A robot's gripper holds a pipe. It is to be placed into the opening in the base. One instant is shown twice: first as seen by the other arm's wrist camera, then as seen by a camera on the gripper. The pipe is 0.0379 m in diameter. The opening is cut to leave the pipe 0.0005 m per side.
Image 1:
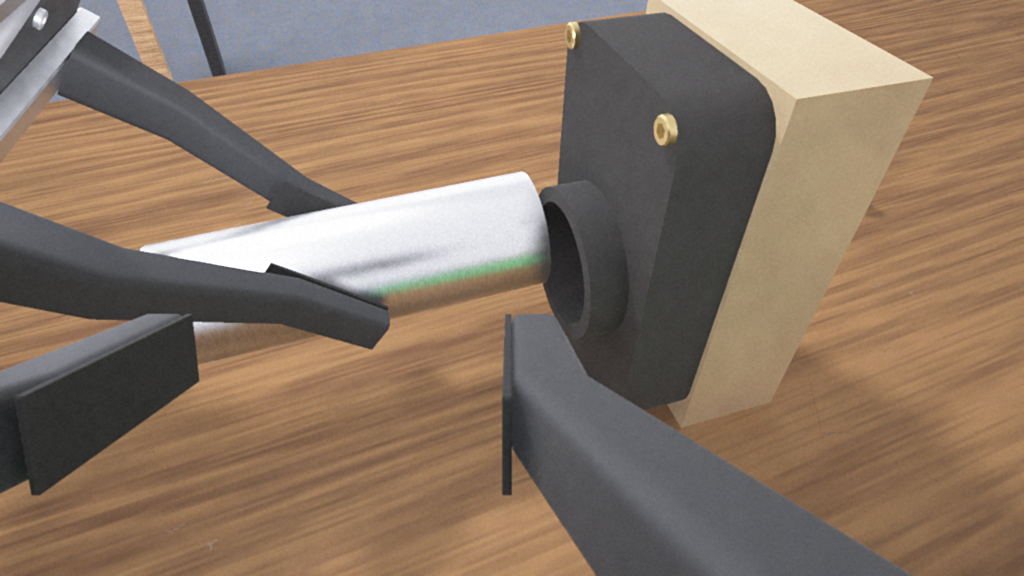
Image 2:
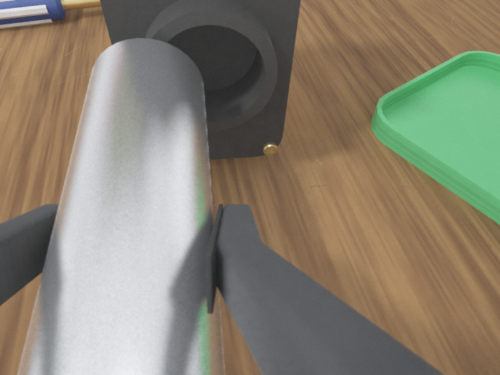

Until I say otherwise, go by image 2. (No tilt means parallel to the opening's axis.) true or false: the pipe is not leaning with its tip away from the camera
true
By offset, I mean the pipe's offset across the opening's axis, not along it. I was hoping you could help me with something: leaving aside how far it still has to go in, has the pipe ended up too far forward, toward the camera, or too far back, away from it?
back
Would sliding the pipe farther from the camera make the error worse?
Yes
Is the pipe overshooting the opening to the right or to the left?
left
